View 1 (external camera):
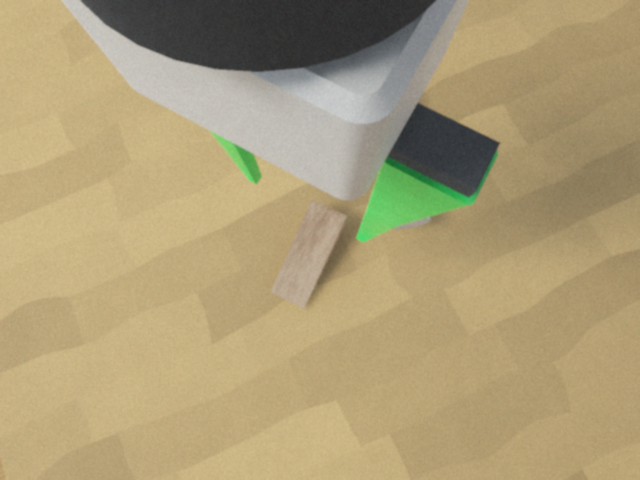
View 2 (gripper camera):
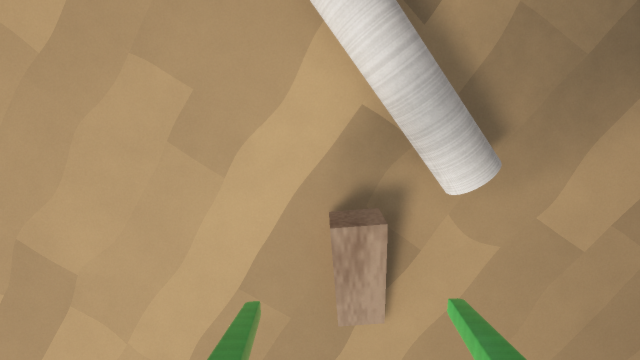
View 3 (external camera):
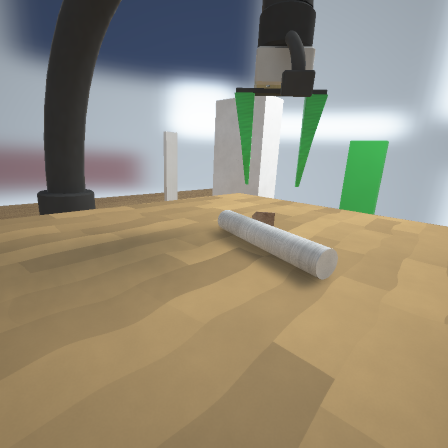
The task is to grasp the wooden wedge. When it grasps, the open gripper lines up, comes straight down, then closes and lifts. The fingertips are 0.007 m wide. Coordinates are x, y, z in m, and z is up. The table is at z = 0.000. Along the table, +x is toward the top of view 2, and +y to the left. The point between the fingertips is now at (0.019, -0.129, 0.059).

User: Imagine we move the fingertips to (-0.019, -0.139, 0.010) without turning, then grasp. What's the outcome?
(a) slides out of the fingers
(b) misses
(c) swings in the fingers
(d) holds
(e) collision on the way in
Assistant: b

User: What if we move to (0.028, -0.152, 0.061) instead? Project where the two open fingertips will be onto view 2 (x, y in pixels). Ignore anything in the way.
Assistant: (325, 288) and (519, 285)
